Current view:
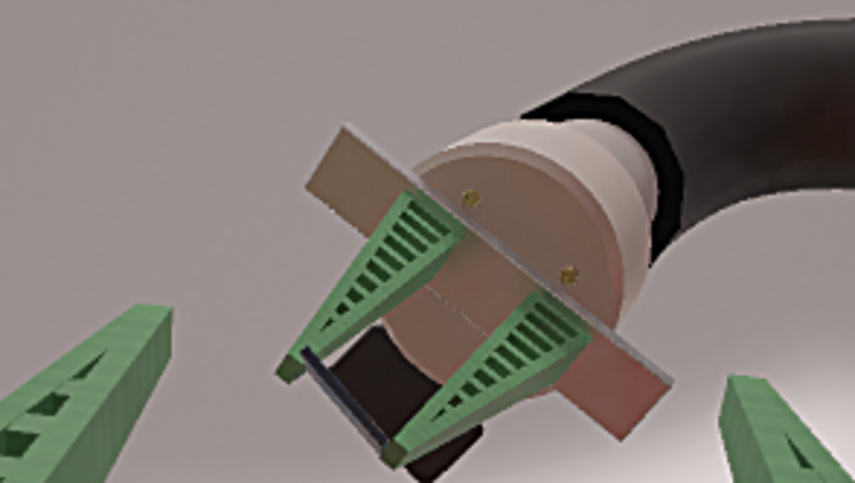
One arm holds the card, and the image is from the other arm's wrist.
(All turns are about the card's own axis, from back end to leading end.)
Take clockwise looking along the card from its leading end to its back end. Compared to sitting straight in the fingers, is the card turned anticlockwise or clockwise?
Clockwise

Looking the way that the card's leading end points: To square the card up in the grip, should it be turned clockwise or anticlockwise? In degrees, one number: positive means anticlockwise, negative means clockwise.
-10
